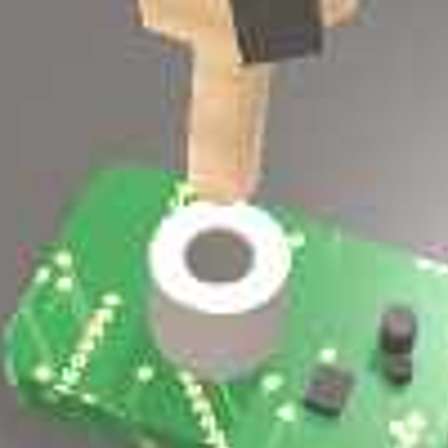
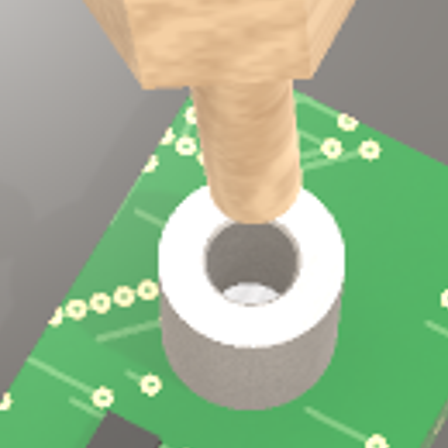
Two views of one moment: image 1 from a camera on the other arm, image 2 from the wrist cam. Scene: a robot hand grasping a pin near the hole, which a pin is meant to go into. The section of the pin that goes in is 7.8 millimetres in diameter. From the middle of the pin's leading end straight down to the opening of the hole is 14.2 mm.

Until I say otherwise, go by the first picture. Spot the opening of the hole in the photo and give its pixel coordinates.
[219, 254]

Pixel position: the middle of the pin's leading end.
[221, 181]

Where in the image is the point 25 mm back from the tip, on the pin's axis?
[234, 43]

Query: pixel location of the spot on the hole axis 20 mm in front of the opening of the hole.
[223, 148]

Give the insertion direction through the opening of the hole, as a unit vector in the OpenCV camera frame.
[0.04, 0.60, 0.80]

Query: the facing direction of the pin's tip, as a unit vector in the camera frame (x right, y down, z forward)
[0.01, 0.53, 0.85]

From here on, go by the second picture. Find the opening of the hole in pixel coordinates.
[251, 260]

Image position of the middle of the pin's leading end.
[255, 184]

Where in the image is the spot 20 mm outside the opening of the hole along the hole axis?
[255, 152]

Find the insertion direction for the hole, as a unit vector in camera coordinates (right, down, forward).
[0.00, 0.23, 0.97]

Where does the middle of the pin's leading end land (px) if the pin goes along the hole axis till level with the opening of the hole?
[252, 259]

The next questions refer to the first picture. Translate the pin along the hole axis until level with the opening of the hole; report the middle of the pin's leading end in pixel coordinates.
[218, 254]

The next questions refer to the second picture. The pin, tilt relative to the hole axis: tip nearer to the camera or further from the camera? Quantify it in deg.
Further, 1°

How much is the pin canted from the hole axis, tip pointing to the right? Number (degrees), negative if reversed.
+4

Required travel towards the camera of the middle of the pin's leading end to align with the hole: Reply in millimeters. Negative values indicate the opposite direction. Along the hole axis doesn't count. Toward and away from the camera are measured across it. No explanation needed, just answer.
+0.1
